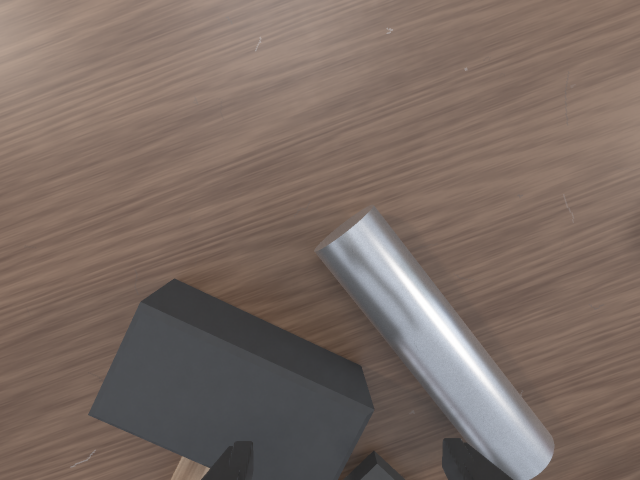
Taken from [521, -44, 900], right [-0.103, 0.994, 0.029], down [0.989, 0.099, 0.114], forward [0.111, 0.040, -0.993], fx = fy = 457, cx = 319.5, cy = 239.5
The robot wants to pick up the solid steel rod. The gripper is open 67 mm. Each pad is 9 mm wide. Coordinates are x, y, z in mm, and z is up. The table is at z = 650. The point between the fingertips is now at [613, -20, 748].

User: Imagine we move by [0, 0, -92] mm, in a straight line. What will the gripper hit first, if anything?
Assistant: The mallet

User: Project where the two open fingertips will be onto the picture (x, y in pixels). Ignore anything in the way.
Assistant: [272, 358] and [393, 357]

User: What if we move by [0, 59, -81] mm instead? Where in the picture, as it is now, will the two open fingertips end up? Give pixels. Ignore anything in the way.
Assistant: [381, 376] and [505, 374]

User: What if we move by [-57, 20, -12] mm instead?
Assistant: [324, 296] and [505, 295]

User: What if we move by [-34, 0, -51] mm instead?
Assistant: [272, 320] and [419, 319]

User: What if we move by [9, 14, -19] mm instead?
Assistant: [293, 451] and [460, 449]

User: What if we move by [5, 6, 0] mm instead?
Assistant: [270, 470] and [457, 467]

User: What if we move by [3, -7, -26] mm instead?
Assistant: [242, 425] and [405, 422]
